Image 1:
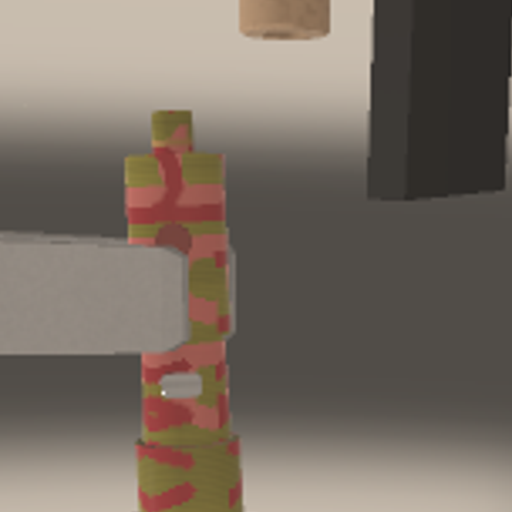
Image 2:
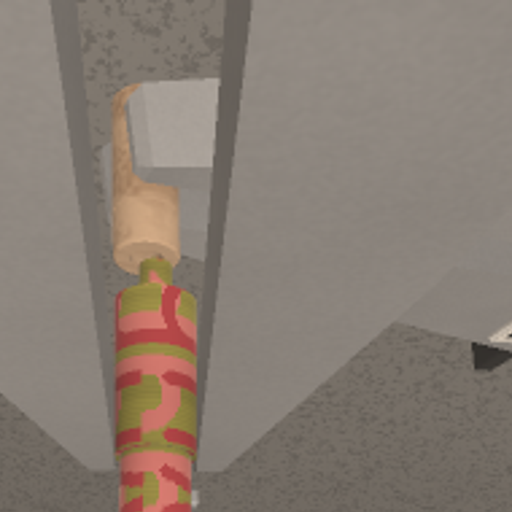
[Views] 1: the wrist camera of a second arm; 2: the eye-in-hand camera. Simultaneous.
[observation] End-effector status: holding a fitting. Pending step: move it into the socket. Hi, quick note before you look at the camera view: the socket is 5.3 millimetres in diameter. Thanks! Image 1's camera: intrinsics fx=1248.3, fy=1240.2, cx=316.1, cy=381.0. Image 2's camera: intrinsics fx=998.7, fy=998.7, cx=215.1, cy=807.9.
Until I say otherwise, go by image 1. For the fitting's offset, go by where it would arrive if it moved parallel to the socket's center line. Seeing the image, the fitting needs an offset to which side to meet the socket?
The right

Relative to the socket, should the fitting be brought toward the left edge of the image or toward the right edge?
It should be brought toward the right edge.

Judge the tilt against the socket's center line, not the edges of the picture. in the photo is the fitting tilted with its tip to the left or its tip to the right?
left

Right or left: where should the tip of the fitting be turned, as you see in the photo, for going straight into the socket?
right

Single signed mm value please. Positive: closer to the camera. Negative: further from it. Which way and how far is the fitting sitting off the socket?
-4
